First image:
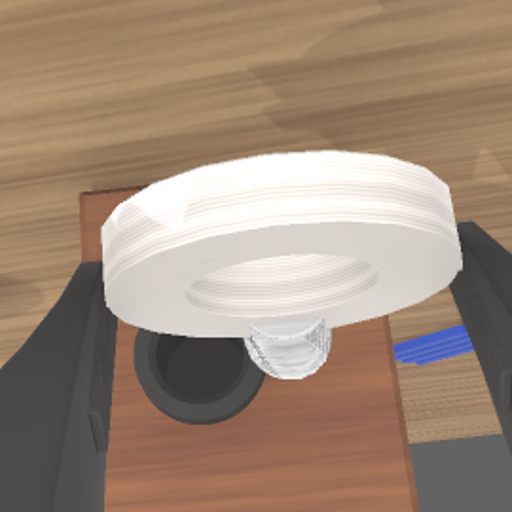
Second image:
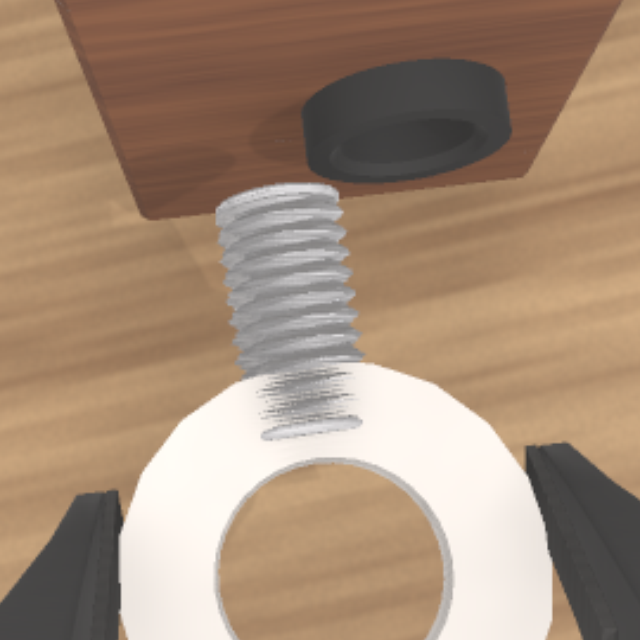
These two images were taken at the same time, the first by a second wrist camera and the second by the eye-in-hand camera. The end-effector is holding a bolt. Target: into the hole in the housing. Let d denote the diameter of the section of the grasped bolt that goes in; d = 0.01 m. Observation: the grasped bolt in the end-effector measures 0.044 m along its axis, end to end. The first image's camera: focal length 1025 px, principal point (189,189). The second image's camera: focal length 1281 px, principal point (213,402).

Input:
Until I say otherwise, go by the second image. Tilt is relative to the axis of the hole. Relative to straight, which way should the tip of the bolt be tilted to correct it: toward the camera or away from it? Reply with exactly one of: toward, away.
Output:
away

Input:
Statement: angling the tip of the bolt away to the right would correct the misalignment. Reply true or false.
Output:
true

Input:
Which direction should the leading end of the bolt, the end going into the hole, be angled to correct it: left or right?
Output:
right

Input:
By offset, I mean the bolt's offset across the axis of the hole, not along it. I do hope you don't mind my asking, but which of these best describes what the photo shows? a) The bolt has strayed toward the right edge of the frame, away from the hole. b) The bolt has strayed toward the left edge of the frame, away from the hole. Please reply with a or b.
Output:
b

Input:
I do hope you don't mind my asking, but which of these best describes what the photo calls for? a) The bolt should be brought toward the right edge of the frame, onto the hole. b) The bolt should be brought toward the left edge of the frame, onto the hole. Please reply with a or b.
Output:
a
